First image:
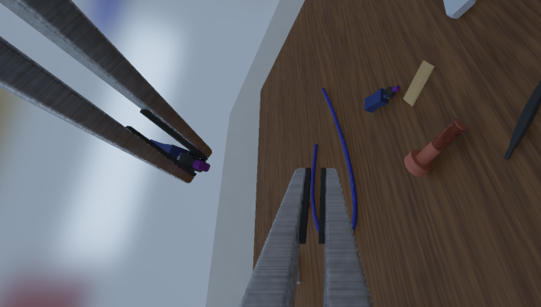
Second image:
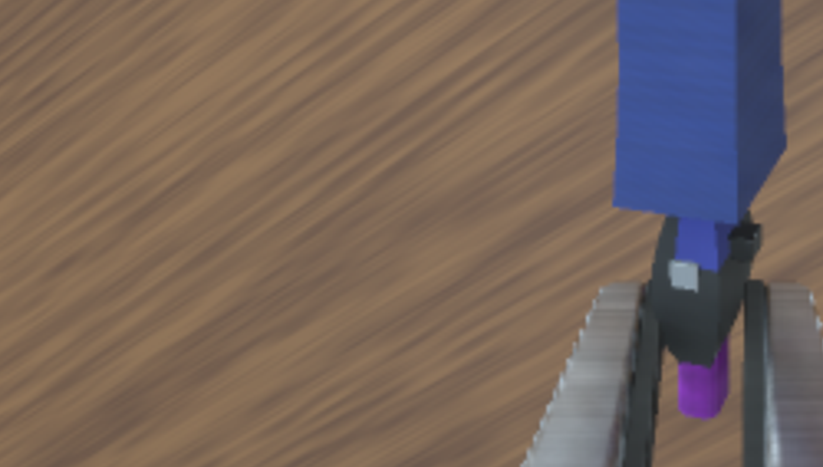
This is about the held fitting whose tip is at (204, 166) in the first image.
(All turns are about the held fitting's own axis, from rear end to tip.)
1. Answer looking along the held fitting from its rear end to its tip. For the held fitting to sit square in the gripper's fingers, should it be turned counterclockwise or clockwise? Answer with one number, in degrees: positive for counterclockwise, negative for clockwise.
15.5

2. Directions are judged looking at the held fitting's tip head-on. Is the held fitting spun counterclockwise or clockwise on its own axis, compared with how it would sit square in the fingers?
Counterclockwise

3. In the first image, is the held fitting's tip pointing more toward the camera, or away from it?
Toward

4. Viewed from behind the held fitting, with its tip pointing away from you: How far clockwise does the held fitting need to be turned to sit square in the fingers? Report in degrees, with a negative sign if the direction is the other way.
-15.5
